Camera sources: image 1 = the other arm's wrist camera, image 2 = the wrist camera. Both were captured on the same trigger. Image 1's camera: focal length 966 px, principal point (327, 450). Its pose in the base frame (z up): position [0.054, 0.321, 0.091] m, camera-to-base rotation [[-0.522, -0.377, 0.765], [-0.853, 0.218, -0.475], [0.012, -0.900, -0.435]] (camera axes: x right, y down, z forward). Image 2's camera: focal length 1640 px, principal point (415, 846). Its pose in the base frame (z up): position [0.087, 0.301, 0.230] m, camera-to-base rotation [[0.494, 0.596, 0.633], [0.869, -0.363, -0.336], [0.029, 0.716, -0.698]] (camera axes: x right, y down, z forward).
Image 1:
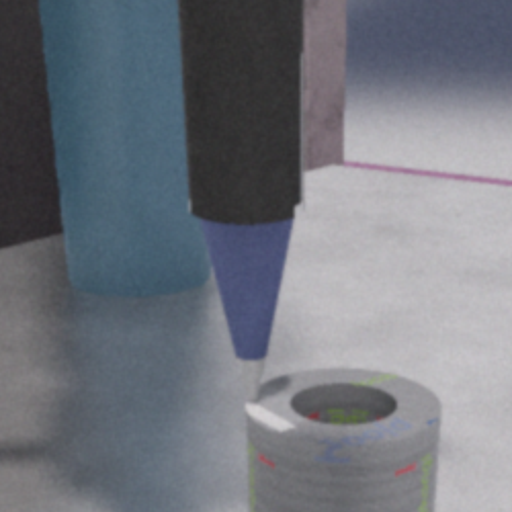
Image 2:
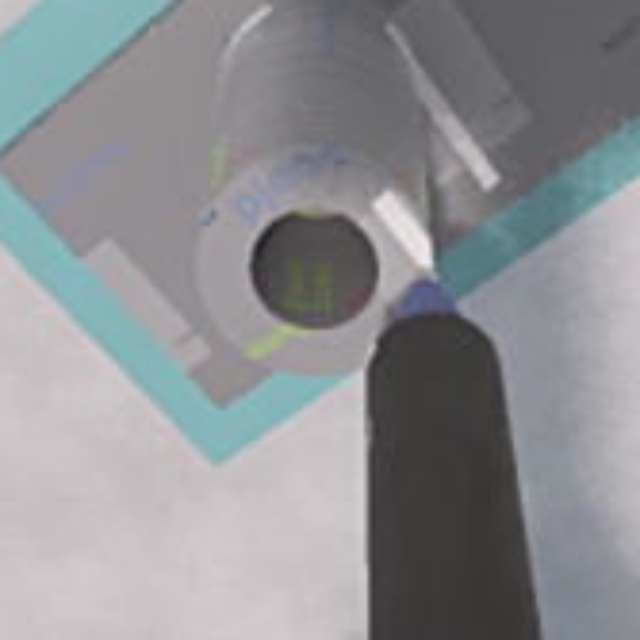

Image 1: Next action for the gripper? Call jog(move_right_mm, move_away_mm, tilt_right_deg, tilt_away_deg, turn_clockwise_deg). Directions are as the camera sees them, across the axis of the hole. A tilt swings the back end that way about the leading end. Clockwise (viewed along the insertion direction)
jog(13.8, 0.1, 0, 3, 0)
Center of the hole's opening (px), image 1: (343, 403)
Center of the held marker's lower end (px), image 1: (252, 398)
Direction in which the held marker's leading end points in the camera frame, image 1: [-0.01, 0.87, 0.49]
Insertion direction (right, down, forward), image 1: [-0.01, 0.90, 0.44]
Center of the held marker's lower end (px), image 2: (424, 272)
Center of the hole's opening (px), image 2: (314, 270)
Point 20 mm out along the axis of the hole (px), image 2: (312, 351)
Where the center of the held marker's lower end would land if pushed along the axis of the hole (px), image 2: (424, 269)
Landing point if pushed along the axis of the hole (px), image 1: (252, 403)
